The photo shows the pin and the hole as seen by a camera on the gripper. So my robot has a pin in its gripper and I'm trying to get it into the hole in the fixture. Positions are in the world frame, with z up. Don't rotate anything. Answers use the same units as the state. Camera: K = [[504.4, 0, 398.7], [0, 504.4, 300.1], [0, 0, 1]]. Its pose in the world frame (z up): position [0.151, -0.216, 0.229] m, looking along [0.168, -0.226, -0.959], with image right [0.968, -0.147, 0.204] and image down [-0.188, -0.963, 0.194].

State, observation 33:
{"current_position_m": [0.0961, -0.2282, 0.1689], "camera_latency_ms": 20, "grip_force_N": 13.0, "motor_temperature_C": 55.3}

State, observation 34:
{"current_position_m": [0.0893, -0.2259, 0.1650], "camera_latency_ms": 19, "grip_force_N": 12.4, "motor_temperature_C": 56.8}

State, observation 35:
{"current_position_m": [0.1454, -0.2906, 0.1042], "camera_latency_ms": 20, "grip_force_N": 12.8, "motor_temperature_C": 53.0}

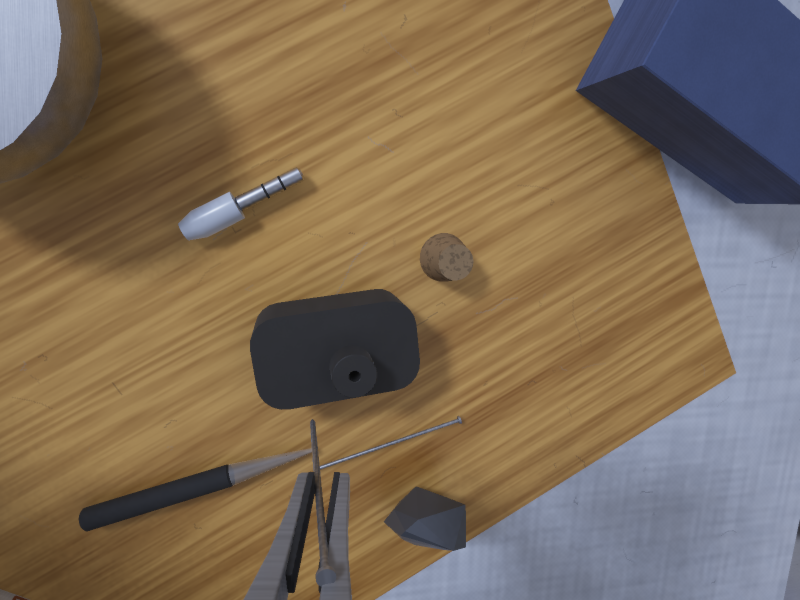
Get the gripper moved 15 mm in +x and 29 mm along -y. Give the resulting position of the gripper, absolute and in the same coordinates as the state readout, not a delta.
[0.1604, -0.3196, 0.1042]
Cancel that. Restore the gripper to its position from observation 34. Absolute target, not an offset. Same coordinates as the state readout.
[0.0893, -0.2259, 0.1650]
